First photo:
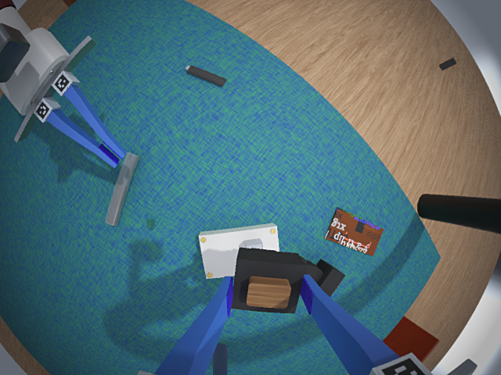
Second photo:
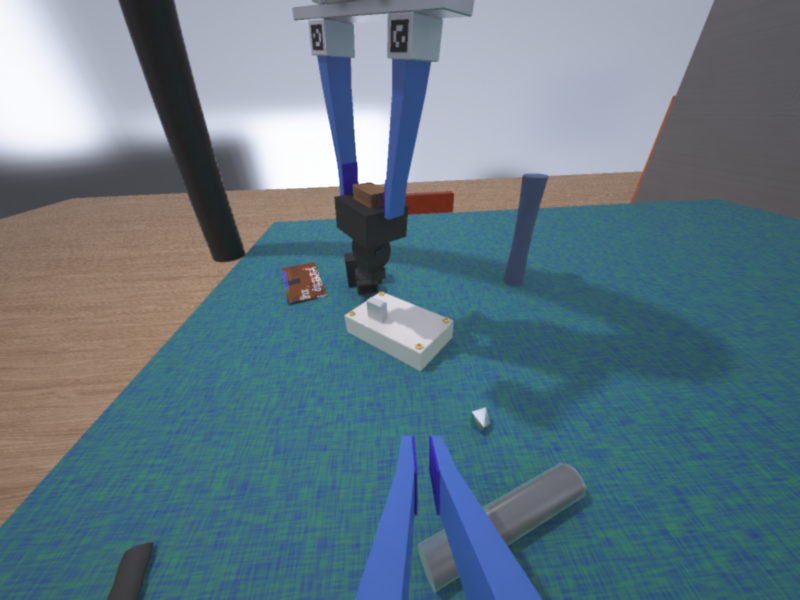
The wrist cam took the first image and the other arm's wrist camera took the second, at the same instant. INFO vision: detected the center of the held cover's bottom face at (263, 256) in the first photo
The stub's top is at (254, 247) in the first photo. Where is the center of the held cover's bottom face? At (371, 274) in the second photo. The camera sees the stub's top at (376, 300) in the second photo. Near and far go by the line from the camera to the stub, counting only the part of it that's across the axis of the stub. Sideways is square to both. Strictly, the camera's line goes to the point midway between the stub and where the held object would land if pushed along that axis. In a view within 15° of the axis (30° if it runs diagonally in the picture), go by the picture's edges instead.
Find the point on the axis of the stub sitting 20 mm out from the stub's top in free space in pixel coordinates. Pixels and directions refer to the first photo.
(257, 253)
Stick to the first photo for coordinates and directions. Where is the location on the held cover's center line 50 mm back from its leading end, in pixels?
(266, 277)
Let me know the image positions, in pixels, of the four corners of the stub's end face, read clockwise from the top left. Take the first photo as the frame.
(247, 245), (261, 243), (262, 249), (247, 251)
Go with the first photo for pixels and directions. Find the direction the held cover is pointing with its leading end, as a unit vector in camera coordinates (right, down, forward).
[0.00, 0.00, 1.00]
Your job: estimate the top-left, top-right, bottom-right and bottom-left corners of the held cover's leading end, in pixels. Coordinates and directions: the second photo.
(357, 270), (370, 265), (386, 278), (372, 283)
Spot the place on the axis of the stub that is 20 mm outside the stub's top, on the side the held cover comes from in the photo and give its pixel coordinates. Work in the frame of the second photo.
(374, 282)
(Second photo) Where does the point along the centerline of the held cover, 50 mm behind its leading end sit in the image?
(370, 223)
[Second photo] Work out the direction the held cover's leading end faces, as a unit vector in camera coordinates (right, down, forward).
[-0.05, 0.78, 0.62]
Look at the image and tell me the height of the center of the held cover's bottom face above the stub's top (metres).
0.0270 m
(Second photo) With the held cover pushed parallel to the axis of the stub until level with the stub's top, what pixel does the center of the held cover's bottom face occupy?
(373, 298)
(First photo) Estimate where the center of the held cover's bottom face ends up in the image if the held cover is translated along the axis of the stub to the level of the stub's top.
(258, 248)
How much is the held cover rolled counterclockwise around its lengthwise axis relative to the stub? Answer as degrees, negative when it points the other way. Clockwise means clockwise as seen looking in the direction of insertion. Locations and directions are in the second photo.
-14
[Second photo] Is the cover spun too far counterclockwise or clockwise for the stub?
Clockwise
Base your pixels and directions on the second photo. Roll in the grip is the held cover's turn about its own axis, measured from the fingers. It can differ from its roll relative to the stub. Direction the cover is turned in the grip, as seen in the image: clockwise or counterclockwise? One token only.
clockwise
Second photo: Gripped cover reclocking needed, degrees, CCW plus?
+7°
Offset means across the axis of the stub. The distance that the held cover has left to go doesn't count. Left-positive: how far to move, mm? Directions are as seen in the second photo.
-2.2 mm
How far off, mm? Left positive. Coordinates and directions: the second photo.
2.2 mm
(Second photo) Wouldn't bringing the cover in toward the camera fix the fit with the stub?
Yes
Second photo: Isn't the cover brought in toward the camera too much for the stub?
No
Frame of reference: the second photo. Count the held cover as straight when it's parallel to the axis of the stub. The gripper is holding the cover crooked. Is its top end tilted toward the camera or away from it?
toward
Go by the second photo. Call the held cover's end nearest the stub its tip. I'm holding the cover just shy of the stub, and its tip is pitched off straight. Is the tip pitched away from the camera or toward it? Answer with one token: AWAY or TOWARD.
AWAY
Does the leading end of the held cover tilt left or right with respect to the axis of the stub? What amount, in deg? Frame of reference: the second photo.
left, 4°
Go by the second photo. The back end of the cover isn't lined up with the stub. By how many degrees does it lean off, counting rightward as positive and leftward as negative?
+4°
